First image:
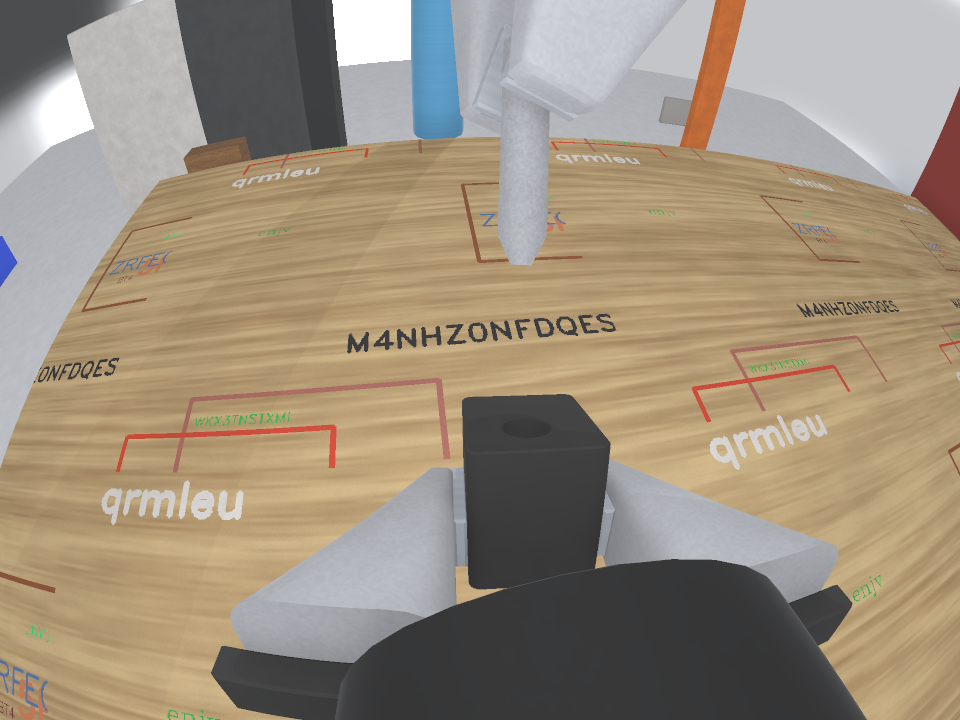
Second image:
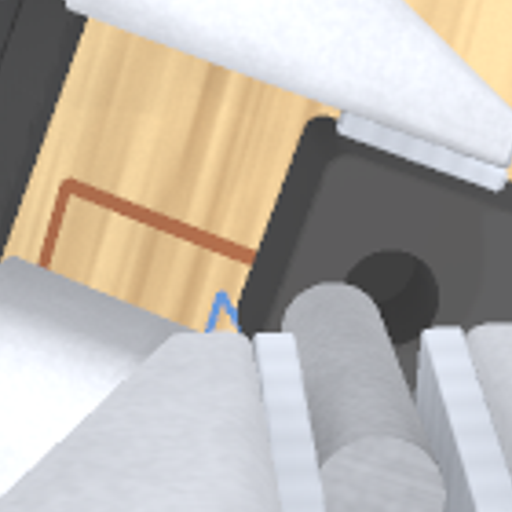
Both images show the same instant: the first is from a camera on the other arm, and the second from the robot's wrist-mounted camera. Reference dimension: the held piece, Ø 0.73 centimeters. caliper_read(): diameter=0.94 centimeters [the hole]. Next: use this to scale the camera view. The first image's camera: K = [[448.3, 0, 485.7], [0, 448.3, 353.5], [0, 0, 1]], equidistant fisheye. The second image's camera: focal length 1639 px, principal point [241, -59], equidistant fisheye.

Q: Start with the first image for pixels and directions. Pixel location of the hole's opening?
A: [526, 427]
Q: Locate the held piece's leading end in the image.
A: [520, 264]
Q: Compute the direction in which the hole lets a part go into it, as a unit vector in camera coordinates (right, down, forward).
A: [0.00, 0.98, 0.22]
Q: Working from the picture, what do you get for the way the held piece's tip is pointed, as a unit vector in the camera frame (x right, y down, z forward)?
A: [-0.03, 0.98, 0.20]
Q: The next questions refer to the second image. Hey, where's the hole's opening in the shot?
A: [389, 298]
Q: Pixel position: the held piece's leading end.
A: [327, 314]
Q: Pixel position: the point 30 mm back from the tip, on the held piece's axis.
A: [366, 459]
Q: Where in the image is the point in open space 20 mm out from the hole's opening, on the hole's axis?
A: [418, 355]
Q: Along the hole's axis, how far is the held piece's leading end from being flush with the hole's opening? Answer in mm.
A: 29.9 mm
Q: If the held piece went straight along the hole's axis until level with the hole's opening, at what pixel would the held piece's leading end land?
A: [301, 236]
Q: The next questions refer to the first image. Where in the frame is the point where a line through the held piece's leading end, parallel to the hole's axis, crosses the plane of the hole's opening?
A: [518, 450]
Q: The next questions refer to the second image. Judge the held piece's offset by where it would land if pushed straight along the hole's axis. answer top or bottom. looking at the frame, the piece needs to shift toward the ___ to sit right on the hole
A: bottom
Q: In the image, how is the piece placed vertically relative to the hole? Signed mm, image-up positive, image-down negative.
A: +6.1 mm
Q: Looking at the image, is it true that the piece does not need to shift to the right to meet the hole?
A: No
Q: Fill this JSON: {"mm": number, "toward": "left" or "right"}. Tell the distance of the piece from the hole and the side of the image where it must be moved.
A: {"mm": 8.3, "toward": "right"}
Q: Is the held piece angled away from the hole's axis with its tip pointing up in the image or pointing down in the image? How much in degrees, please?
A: up, 2°
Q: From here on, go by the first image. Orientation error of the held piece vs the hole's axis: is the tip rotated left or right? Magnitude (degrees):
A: left, 2°
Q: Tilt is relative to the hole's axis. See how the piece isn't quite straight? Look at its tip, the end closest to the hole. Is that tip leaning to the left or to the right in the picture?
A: Left
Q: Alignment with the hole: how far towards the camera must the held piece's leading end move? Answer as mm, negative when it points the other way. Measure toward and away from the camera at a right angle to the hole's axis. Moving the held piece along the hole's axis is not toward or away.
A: -10.2
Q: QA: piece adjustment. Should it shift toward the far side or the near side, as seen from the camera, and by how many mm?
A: Far side, 10.2 mm
